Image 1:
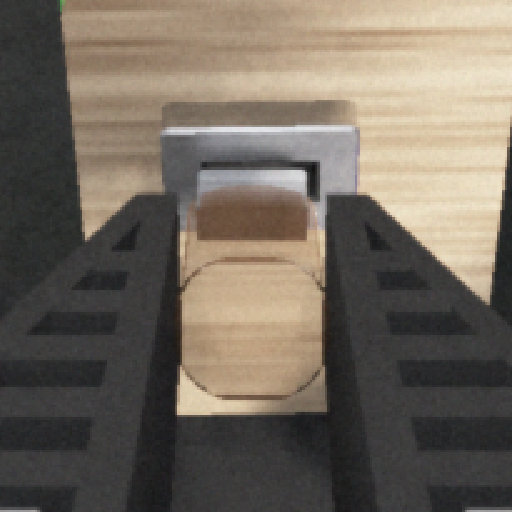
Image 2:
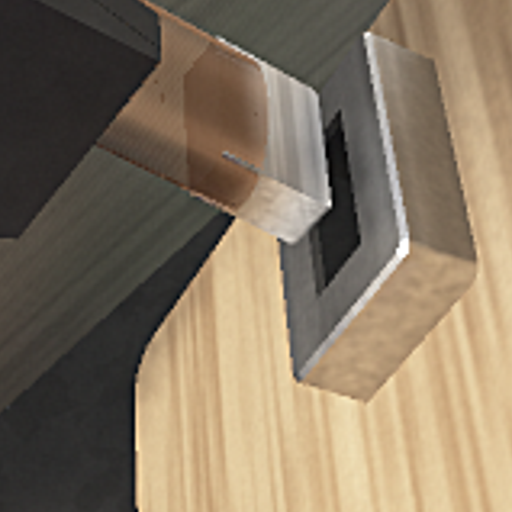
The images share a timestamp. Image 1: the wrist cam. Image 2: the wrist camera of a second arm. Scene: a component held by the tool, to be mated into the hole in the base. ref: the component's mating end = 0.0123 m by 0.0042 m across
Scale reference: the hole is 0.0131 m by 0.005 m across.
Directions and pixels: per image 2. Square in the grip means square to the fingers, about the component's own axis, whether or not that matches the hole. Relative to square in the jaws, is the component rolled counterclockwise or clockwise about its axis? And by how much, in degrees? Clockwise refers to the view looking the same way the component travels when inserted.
0 degrees
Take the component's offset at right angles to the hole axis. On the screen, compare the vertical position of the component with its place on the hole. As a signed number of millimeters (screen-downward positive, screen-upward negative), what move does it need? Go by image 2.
+1.7 mm
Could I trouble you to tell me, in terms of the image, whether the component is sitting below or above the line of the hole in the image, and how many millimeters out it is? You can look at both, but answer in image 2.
Above, 1.7 mm
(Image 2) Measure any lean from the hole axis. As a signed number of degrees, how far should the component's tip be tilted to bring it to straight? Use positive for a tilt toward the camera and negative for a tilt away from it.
+4°
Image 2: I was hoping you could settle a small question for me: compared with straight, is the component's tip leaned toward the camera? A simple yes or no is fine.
No
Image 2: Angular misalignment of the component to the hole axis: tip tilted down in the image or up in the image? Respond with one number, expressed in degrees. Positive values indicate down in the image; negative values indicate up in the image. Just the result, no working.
6
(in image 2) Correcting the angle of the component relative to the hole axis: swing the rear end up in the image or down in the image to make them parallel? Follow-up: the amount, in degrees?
6 degrees down
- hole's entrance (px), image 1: (260, 182)
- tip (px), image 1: (252, 185)
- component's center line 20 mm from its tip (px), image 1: (252, 281)
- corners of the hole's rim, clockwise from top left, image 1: (204, 166), (315, 164), (315, 198), (206, 200)
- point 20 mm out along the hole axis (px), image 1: (263, 294)
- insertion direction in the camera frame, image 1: [-0.01, -0.53, 0.85]
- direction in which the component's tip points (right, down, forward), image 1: [0.00, -0.42, 0.91]
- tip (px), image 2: (307, 167)
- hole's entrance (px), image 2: (328, 201)
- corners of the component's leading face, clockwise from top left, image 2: (318, 96), (331, 207), (297, 242), (286, 131)
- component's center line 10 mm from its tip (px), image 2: (190, 106)
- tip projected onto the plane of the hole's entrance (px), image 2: (337, 179)
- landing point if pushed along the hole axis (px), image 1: (252, 172)
